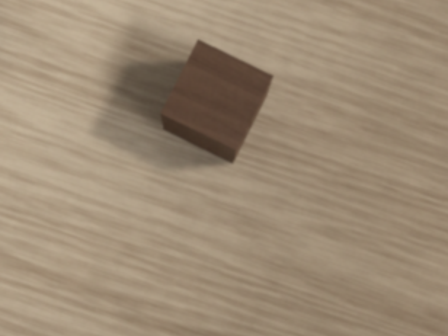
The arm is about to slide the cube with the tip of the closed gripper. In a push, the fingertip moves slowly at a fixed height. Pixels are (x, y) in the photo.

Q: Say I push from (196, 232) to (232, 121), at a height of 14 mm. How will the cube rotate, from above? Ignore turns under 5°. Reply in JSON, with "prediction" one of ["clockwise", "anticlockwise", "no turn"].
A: {"prediction": "anticlockwise"}
